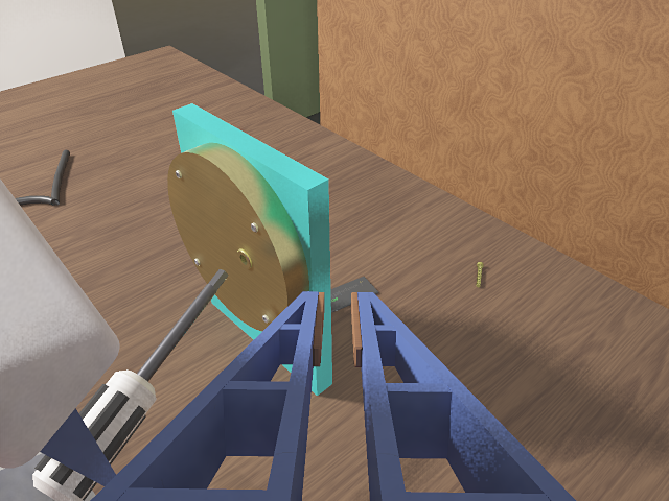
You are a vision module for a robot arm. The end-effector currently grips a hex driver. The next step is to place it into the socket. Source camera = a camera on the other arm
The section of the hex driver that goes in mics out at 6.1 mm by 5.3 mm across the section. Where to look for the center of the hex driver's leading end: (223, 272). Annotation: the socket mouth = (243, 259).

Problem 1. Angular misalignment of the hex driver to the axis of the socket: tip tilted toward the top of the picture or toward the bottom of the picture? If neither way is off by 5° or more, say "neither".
Up

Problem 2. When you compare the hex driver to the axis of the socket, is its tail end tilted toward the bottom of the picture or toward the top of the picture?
Down

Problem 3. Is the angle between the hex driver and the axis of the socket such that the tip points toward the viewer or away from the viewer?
Away

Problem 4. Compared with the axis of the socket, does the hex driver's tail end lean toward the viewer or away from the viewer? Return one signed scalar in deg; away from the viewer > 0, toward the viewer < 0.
-4

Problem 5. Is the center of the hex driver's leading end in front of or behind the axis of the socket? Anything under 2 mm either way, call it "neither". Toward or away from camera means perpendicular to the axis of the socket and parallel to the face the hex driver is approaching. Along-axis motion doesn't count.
neither

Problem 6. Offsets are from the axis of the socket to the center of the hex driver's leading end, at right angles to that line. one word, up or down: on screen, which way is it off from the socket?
down

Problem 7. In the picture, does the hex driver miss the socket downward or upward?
It misses downward in the picture.

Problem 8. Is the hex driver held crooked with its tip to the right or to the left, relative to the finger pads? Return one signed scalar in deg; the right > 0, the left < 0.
0

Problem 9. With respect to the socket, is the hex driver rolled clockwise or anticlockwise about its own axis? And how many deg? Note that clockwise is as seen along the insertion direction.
Unclear from this view: probably between 22° clockwise and 17° anticlockwise. I'd look again from closer, or from another side.

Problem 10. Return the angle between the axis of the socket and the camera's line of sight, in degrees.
66

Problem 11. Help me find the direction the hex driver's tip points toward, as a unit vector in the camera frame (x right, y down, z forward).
[0.46, -0.71, 0.53]

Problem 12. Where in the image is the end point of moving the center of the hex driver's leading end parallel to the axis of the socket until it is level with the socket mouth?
(243, 261)
